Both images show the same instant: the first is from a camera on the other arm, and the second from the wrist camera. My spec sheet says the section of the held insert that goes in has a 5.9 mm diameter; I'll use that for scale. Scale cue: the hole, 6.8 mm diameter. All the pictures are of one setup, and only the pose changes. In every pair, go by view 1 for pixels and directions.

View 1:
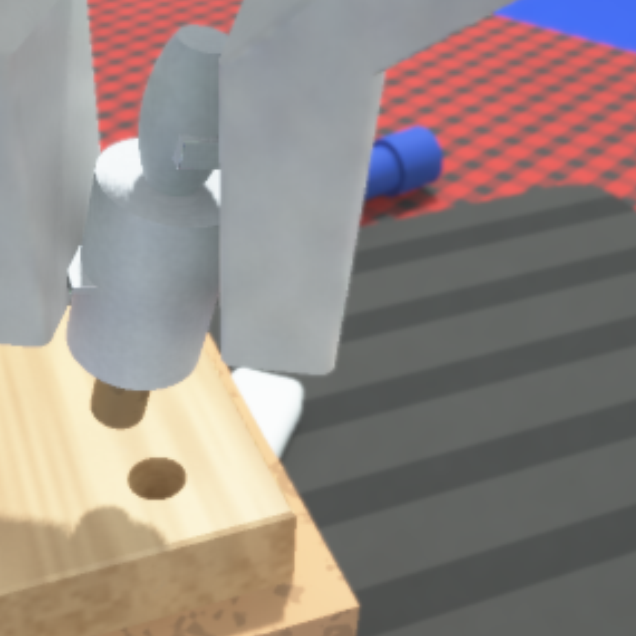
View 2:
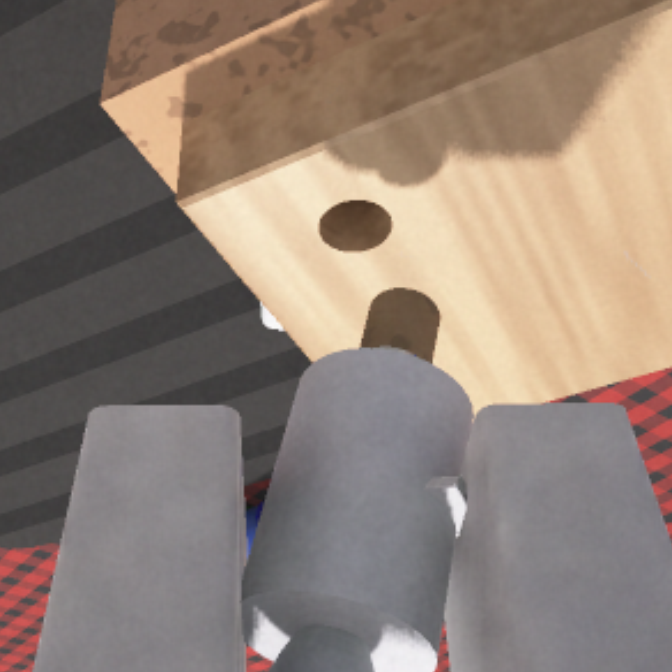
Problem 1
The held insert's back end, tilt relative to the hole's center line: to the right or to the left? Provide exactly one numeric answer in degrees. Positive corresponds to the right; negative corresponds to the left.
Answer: +13

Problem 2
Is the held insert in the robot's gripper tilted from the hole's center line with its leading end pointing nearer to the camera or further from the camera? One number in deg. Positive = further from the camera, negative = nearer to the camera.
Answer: +6

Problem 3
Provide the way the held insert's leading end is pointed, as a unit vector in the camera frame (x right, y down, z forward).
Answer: [-0.20, 0.75, 0.63]

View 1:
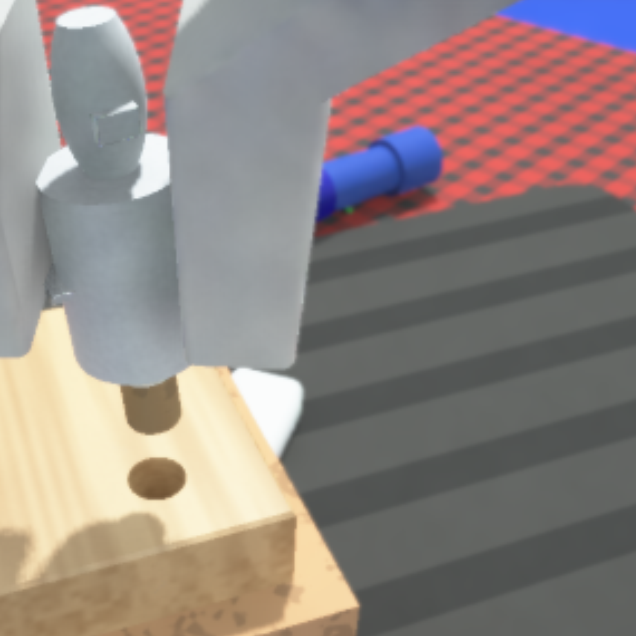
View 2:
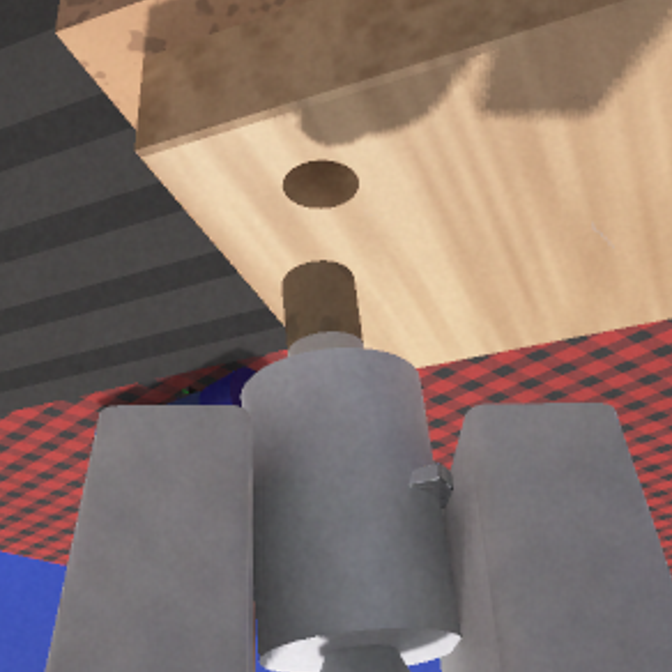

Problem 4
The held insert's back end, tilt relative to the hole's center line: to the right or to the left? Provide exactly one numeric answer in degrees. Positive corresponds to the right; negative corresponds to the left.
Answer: -5

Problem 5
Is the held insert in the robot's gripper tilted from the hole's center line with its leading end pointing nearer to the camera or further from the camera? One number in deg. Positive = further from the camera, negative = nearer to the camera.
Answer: -1

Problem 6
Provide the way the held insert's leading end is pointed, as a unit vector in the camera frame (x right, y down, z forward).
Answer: [0.11, 0.82, 0.56]
